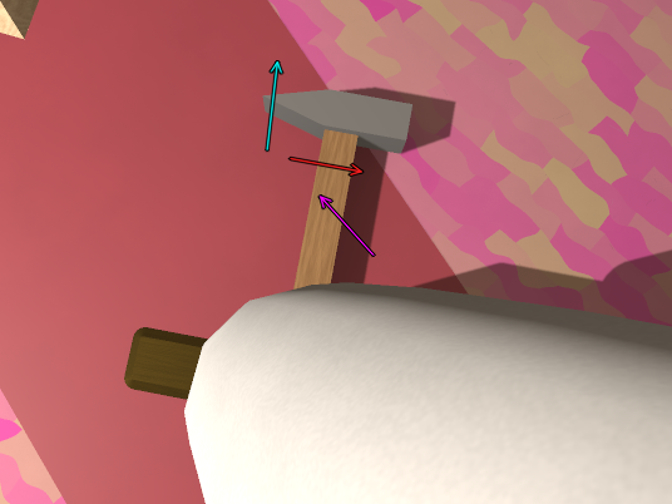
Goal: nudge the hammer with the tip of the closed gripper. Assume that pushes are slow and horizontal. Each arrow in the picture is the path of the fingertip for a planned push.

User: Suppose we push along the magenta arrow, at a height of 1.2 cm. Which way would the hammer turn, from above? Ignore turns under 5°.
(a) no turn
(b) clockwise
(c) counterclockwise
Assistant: b
